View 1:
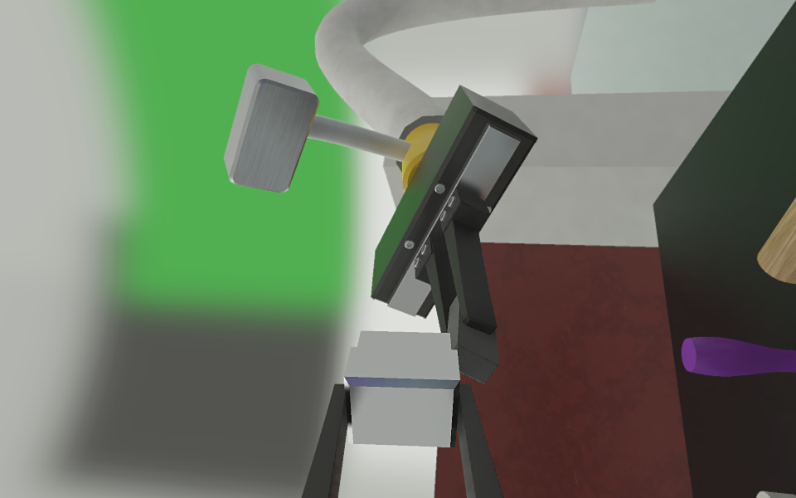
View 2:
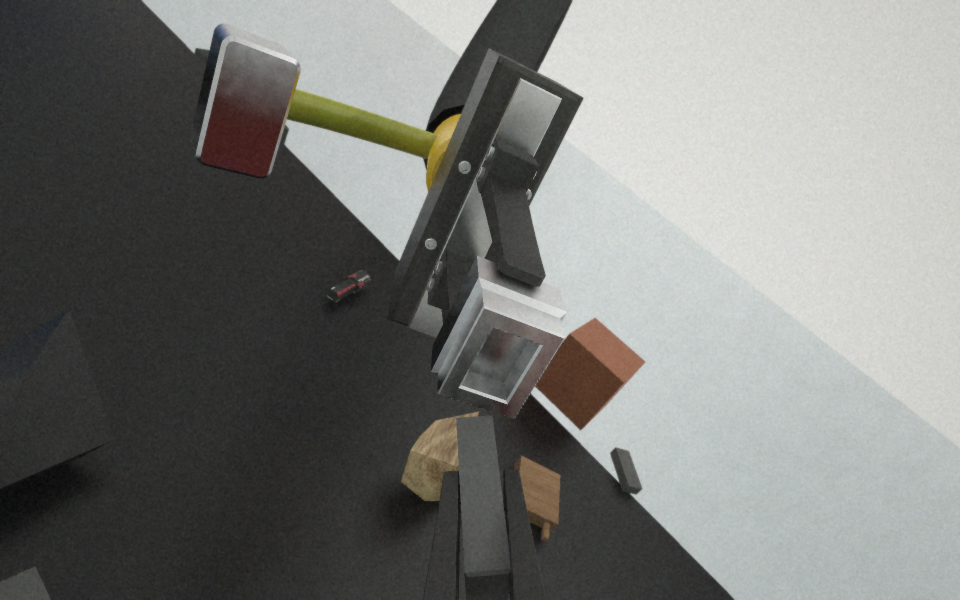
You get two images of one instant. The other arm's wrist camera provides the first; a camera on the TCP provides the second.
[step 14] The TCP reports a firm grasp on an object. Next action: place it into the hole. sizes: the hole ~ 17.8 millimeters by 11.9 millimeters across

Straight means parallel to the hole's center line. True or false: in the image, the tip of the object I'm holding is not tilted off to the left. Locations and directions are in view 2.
False

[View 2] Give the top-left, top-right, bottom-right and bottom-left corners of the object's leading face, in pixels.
(458, 417), (489, 415), (489, 451), (460, 453)

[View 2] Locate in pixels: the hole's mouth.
(500, 366)

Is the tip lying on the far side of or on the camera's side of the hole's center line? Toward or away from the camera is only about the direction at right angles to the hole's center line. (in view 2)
far side

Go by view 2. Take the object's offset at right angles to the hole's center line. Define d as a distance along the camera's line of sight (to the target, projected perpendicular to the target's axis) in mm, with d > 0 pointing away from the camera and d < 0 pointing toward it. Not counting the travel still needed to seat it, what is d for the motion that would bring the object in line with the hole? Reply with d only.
-20

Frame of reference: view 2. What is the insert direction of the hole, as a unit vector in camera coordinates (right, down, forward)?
[-0.04, -0.49, 0.87]

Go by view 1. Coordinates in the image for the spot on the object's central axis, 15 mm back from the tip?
(471, 339)

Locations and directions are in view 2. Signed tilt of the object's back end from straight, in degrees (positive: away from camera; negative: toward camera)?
+7°

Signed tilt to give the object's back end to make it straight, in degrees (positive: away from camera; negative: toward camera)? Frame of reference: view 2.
-7°

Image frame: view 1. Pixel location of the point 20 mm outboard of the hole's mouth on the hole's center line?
(407, 321)

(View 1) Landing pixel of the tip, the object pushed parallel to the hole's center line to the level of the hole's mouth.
(471, 367)

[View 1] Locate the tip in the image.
(471, 365)

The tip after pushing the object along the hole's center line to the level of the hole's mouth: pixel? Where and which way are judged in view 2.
(474, 431)

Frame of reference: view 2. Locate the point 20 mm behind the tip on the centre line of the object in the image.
(480, 505)

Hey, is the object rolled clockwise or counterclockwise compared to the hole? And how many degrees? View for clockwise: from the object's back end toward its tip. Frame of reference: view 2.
26° counterclockwise

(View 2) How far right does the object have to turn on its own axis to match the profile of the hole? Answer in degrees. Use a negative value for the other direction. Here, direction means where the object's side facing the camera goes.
26

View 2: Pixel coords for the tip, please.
(474, 434)

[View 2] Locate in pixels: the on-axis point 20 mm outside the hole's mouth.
(506, 424)

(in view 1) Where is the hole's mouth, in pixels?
(405, 358)

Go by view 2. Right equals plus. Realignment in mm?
7 mm

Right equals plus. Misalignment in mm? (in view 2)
-7 mm

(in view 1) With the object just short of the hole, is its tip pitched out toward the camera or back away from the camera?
Out toward the camera

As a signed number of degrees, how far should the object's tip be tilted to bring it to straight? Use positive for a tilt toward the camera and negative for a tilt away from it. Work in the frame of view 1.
-5°
